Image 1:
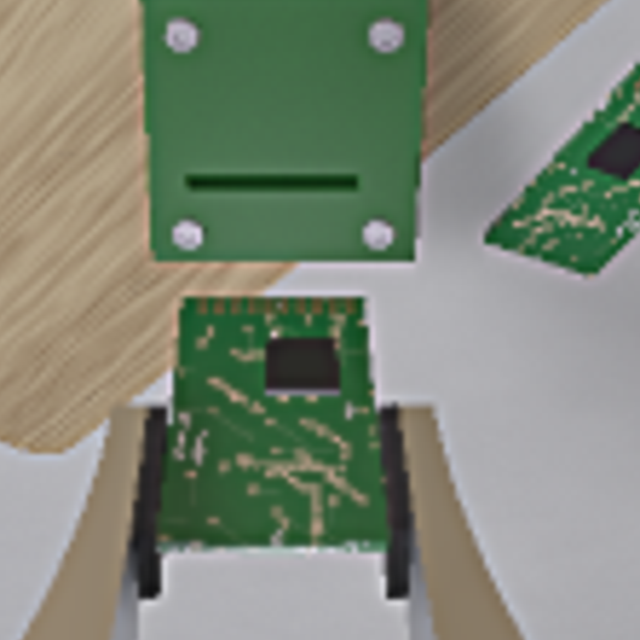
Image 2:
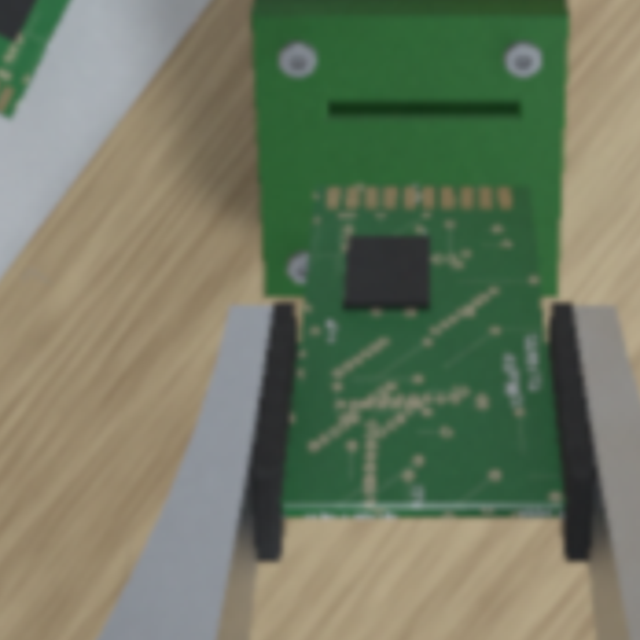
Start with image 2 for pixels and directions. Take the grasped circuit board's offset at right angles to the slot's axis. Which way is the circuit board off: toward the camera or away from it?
Toward the camera, 4.0 mm.

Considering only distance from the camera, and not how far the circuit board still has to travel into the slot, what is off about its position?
It is too close to the camera

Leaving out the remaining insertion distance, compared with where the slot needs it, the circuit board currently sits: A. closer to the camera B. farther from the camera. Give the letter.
A
